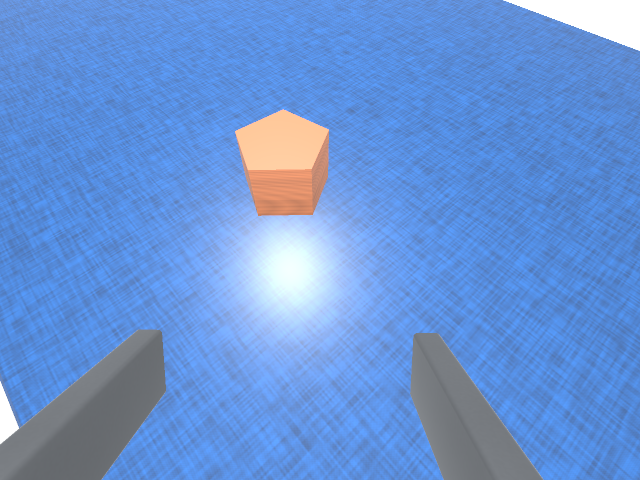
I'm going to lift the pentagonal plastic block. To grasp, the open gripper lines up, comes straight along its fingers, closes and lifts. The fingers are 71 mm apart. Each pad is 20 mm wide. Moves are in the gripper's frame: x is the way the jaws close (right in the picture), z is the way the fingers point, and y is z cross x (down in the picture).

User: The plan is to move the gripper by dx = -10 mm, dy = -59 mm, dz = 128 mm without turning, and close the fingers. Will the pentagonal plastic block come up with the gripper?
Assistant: Yes

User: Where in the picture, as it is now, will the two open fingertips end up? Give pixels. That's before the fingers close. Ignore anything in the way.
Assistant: (231, 163) and (349, 164)
